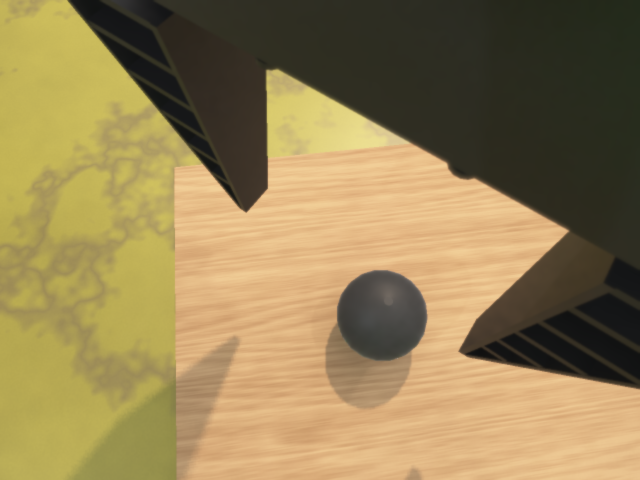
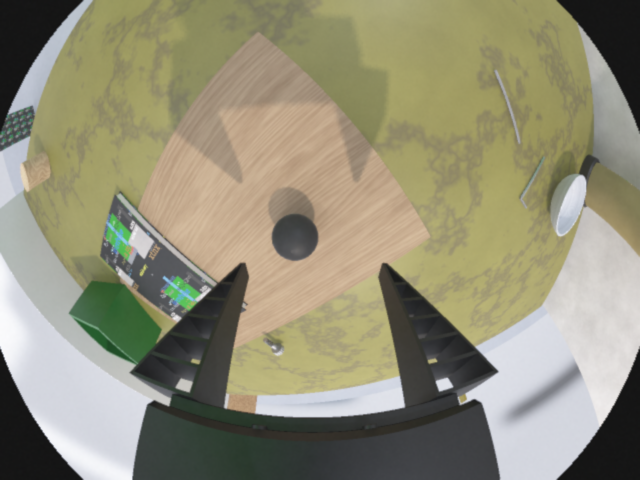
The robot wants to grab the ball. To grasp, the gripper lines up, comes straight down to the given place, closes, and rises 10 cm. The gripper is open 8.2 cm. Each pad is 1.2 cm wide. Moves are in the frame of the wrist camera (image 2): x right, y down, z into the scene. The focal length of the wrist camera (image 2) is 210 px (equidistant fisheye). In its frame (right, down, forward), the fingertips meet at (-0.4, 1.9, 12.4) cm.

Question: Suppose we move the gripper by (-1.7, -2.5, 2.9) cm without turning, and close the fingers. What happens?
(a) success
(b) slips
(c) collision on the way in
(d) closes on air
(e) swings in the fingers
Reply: a

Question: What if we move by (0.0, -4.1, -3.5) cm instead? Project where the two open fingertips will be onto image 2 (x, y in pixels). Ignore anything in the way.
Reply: (223, 191) and (400, 192)

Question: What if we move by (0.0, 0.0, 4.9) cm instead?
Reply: (267, 262) and (363, 262)

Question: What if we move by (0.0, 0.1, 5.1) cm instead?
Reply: (267, 262) and (363, 262)

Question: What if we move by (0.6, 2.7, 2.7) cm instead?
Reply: (269, 300) and (376, 299)
